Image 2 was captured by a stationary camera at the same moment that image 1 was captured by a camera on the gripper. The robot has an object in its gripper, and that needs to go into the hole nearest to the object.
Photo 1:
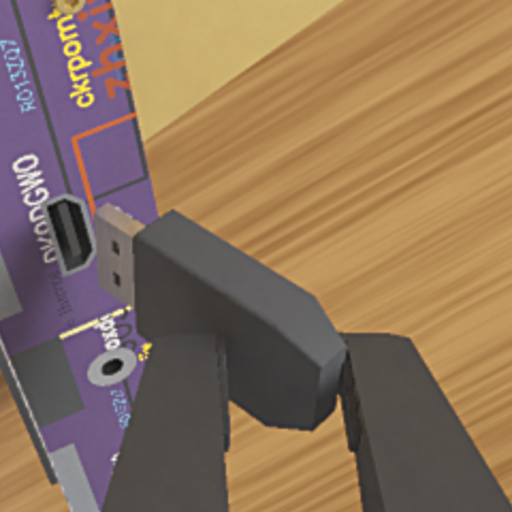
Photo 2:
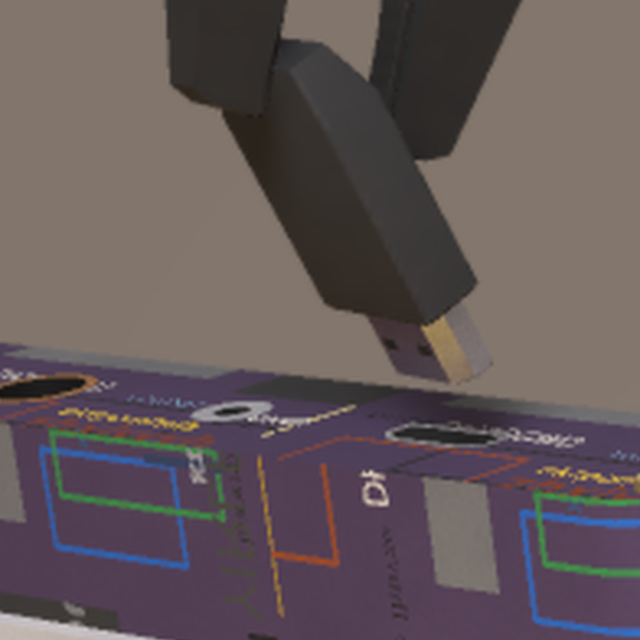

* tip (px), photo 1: (106, 241)
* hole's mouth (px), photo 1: (71, 233)
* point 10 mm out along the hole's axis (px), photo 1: (95, 277)
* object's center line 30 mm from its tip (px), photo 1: (272, 352)
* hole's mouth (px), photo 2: (442, 436)
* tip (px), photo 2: (440, 368)
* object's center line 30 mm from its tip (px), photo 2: (311, 126)
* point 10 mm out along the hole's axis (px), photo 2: (430, 344)
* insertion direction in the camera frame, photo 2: [0.08, 0.94, 0.33]
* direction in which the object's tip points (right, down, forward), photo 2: [0.36, 0.75, 0.55]
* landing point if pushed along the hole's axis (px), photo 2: (450, 447)
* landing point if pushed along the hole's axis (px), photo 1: (85, 204)
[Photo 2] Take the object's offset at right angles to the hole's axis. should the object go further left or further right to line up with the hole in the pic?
further left
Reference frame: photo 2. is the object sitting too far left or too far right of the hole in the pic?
too far right
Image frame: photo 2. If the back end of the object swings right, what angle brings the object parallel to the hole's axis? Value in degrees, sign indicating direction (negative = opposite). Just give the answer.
19
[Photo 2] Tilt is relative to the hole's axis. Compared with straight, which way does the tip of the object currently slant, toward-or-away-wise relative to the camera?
Away from the camera
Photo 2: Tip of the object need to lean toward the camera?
Yes
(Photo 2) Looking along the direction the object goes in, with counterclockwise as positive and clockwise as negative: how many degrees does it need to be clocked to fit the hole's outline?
9°
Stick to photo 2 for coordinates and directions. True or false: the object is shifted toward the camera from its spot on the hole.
True
